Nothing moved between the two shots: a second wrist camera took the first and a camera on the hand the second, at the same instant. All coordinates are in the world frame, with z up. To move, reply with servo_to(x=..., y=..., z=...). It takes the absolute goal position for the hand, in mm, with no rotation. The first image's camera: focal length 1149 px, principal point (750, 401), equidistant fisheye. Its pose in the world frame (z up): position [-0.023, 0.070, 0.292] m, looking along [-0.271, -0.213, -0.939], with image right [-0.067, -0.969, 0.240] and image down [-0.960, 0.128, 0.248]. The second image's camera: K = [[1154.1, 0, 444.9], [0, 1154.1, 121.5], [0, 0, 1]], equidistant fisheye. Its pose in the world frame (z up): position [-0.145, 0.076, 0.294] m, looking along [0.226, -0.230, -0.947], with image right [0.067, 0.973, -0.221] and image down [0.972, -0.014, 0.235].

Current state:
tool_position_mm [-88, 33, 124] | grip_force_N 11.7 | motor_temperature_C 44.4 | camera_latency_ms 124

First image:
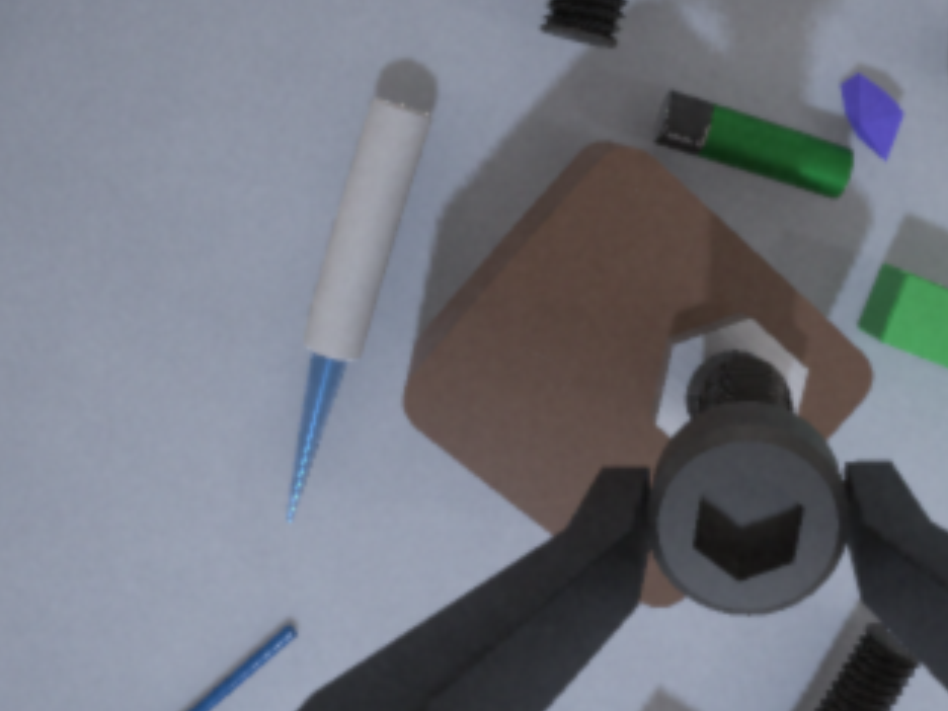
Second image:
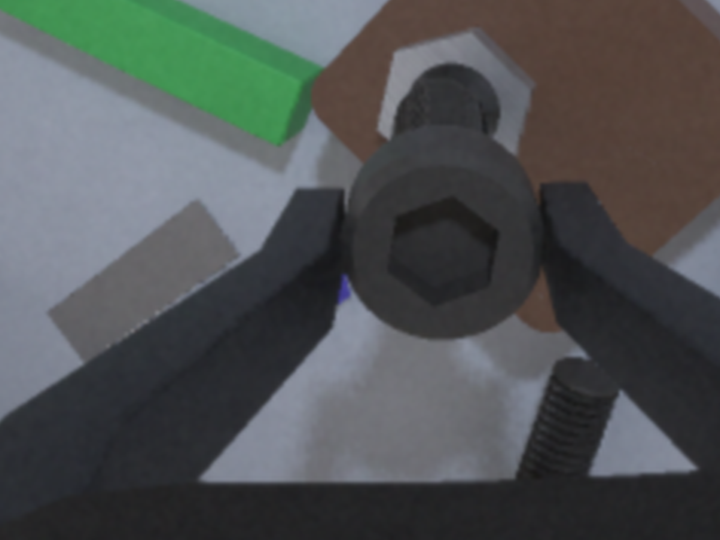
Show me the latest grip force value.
11.7 N
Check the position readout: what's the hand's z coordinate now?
124 mm
